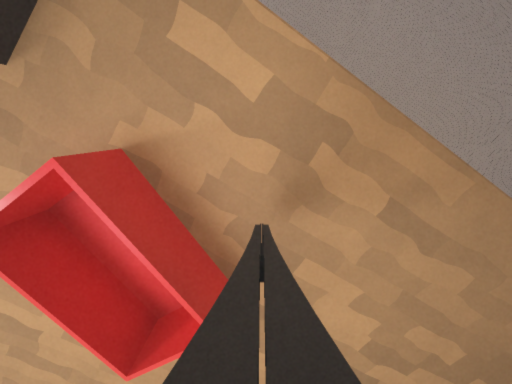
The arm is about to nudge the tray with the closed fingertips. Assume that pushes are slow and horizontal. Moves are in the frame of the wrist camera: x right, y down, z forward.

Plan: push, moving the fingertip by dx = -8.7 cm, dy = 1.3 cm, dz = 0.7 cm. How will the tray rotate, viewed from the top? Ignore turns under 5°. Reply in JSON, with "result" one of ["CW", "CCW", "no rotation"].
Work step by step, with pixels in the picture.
The push goes from (261, 234) to (135, 250).
In the picture, it goes mostly left.
The center of mass is at (129, 260). Projected to the push's height, it's at (117, 272).
The push's line passes above the center of mass.
Pushing left, above the center of mass, turns it counterclockwise.
Answer: {"result": "CCW"}
